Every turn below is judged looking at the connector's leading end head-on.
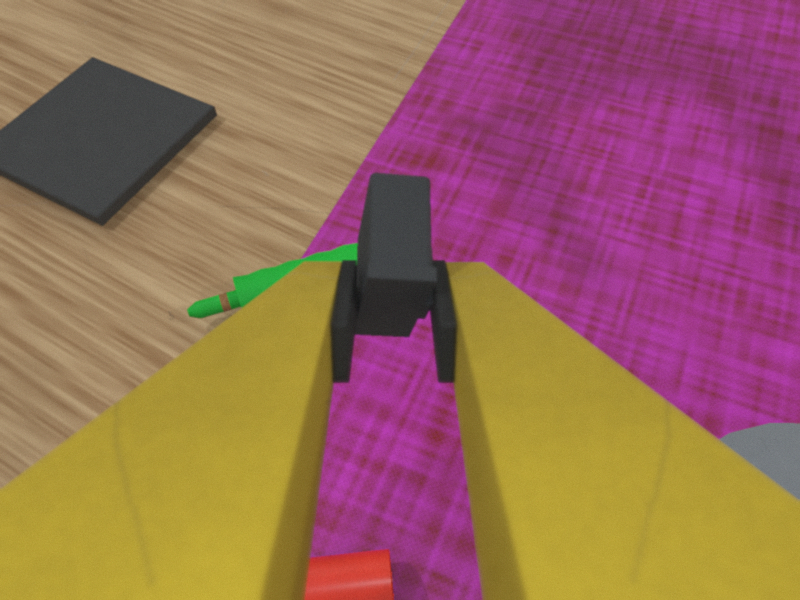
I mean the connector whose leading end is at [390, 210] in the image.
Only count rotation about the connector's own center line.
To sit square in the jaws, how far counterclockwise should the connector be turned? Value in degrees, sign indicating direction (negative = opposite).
-8.0
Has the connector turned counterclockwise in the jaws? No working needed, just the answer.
Yes
